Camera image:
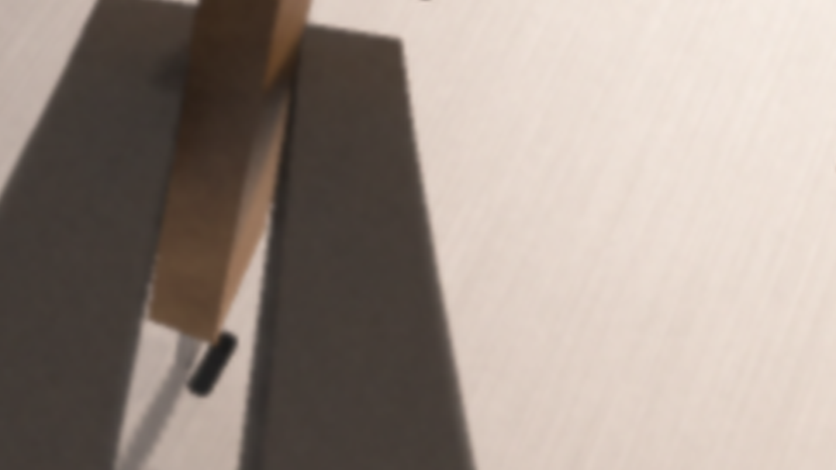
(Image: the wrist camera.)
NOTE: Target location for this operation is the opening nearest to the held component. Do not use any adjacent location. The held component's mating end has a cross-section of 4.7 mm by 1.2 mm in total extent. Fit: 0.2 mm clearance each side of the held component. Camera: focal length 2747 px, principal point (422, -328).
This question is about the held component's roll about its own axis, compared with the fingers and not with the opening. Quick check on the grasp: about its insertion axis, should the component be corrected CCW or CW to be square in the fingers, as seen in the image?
CCW
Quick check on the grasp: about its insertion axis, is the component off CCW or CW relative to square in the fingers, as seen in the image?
CW
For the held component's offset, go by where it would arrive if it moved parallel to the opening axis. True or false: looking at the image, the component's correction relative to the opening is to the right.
True
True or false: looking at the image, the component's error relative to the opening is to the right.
False
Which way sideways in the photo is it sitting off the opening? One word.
left
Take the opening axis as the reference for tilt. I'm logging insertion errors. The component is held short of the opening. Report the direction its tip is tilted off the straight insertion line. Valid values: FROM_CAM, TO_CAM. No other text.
FROM_CAM
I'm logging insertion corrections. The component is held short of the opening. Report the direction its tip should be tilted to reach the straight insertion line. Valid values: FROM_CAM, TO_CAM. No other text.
TO_CAM
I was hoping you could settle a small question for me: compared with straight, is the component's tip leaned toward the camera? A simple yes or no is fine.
No
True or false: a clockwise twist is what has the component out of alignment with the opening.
False
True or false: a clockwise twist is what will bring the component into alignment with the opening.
True
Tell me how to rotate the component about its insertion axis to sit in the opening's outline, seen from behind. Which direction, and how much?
Clockwise, 5 degrees
